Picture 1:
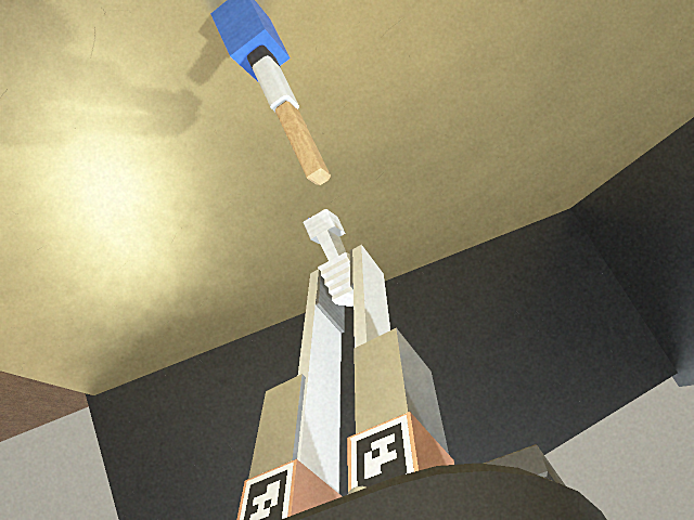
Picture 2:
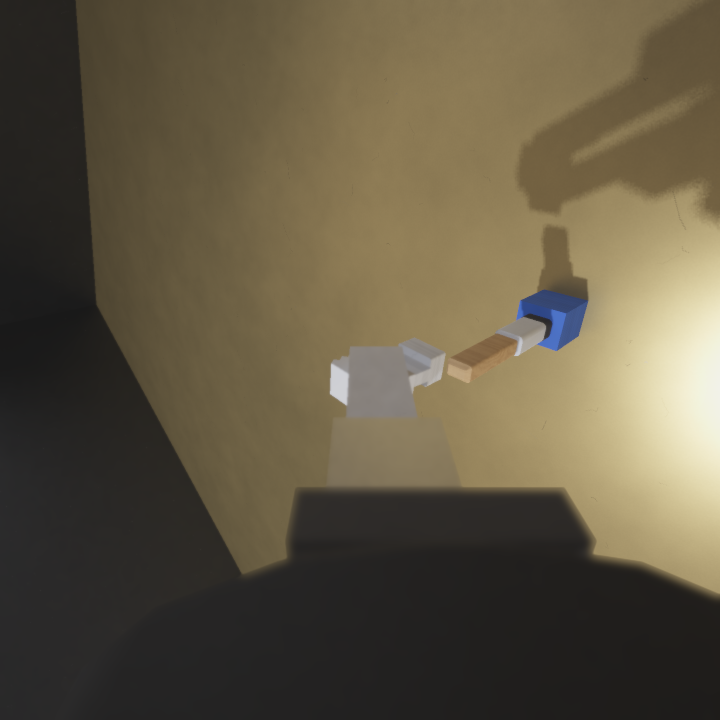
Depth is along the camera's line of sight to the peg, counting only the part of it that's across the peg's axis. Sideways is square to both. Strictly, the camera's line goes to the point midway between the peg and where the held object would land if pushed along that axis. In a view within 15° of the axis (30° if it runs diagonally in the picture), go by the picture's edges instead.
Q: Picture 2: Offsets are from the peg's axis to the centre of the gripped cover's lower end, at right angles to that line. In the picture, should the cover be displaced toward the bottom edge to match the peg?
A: Yes

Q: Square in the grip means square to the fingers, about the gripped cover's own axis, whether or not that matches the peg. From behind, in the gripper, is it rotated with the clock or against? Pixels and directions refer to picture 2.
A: with

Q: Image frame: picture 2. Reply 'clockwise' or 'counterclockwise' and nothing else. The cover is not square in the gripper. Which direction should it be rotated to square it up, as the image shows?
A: counterclockwise

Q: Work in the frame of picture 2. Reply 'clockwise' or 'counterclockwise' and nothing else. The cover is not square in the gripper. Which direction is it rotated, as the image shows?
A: clockwise

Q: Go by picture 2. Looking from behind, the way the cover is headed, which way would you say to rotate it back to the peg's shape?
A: Counterclockwise.

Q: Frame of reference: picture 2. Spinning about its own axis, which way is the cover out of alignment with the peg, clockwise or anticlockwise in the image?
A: It's out clockwise.
